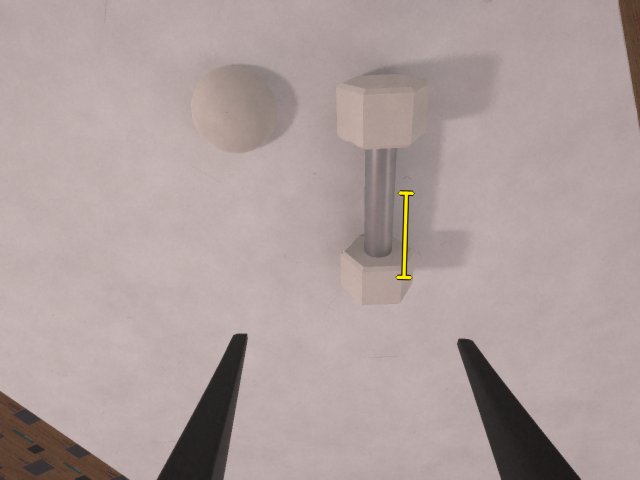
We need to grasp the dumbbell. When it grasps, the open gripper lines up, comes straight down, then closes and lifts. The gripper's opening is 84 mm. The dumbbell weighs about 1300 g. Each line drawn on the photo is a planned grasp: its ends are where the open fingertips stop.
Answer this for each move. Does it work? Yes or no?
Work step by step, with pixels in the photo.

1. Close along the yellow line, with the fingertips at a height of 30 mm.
Open fingertips: (406, 193) and (403, 277)
Way in: a finger hits the dumbbell at (405, 288).
Answer: No
